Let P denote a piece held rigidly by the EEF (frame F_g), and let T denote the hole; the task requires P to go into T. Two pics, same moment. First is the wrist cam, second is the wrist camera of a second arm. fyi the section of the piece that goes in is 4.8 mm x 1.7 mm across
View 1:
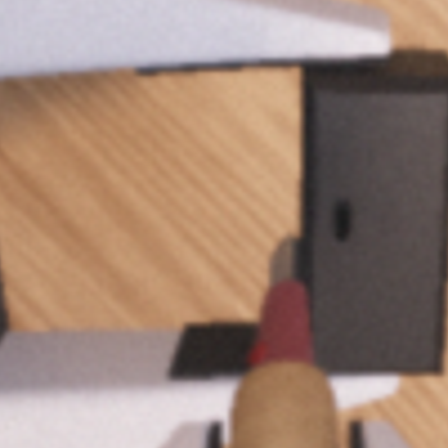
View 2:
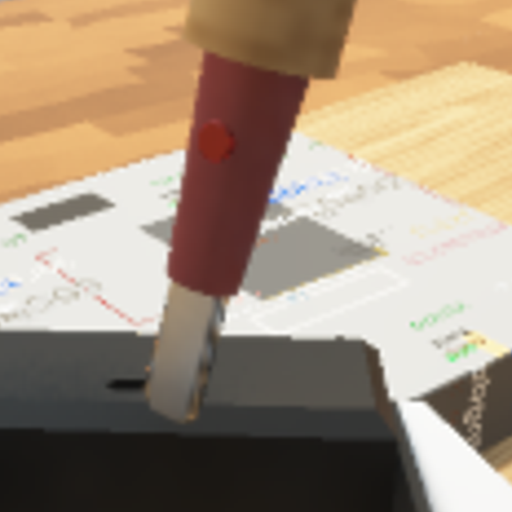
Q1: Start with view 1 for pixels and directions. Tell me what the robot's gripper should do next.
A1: Tilt the piece's tail end 13 degrees to the near side, pivoting on its tip. Roll it 31 degrees counterclockwise, as seen from its tail end. Move the piece 6.6 mm right and 2.6 mm to the near side. Then push it straight in.

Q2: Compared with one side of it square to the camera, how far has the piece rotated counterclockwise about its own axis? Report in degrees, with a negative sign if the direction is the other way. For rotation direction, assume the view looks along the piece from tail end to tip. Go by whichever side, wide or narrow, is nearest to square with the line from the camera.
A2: -31
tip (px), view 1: (283, 245)
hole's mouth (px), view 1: (341, 219)
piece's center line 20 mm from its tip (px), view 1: (283, 358)
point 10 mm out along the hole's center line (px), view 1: (345, 252)
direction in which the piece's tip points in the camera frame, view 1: [-0.01, -0.66, 0.75]
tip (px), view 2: (168, 412)
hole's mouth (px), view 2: (138, 385)
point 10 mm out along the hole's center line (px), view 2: (137, 265)
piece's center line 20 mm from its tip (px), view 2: (234, 154)
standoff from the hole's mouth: 0.9 mm
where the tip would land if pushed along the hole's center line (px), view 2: (168, 423)
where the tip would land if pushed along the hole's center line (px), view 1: (283, 243)
